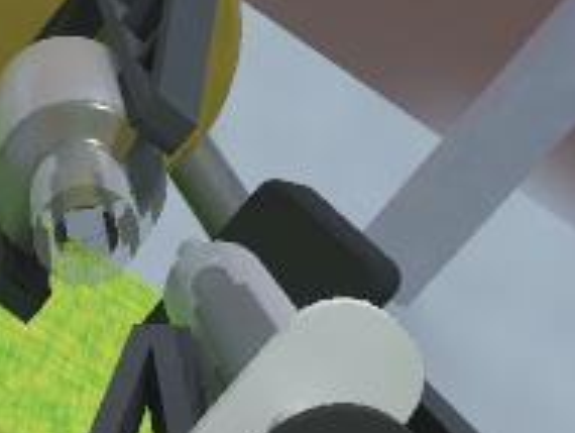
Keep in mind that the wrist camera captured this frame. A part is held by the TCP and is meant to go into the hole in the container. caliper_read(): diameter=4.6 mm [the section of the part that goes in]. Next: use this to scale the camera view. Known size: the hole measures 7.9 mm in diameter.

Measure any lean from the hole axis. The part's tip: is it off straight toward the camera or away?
Away, by 7°.
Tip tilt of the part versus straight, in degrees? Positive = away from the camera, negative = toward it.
+7°
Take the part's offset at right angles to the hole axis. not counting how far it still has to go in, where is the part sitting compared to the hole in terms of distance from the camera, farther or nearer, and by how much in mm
farther, 3.4 mm
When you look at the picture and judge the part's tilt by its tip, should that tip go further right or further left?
The tip should go further right.
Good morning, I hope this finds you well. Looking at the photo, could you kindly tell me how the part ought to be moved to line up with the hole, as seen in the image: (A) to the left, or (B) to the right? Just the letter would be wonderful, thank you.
A
